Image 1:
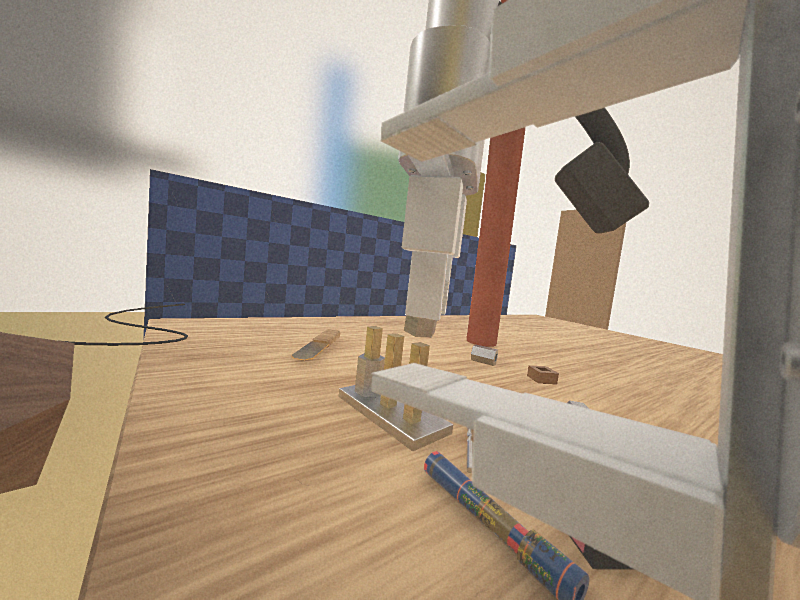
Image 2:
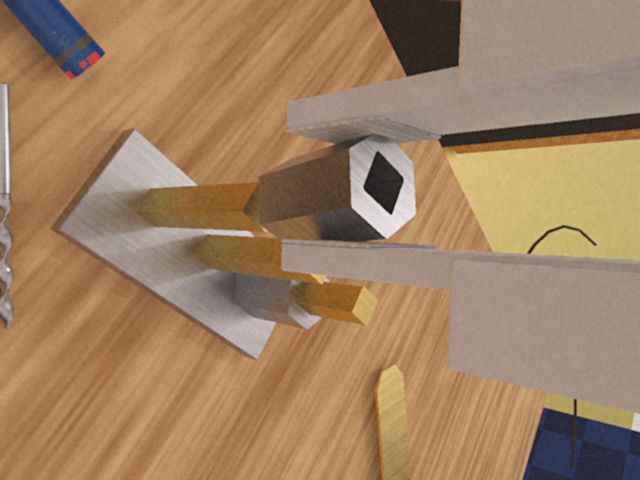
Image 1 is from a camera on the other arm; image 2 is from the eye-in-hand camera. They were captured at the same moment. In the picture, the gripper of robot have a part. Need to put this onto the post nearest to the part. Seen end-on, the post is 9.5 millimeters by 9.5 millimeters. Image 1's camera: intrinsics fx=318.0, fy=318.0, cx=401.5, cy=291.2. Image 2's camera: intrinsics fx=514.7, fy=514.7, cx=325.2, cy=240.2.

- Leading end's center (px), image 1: (419, 331)
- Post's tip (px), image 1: (420, 344)
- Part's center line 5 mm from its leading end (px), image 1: (420, 325)
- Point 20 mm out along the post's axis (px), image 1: (424, 315)
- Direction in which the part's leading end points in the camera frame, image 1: [-0.15, 0.96, 0.23]
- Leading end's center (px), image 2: (291, 204)
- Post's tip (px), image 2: (262, 207)
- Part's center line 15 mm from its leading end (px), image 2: (333, 194)
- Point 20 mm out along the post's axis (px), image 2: (320, 206)
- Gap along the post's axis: 8.6 mm
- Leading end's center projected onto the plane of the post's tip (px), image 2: (268, 204)
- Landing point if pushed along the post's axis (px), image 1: (417, 344)

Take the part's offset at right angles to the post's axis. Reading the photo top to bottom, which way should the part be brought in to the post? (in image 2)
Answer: Toward the bottom

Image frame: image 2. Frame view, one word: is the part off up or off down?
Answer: up

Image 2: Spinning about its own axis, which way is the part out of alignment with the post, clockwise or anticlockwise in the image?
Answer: It's out anticlockwise.

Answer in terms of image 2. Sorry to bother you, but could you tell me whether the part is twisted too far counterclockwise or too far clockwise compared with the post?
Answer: Counterclockwise

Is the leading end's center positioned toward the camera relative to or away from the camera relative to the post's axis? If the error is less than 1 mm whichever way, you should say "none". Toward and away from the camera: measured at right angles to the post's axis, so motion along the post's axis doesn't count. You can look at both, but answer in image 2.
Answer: Away

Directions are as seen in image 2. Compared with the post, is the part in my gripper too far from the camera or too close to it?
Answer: It's too far from the camera.

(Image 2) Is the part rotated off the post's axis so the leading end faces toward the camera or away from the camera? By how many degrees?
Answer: Away, 4 degrees

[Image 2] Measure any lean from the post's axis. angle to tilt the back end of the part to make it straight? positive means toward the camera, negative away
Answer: -4°

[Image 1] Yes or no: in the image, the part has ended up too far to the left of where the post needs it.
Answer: Yes

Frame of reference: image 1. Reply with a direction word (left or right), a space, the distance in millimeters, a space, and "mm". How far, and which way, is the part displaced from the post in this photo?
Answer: left 1.9 mm
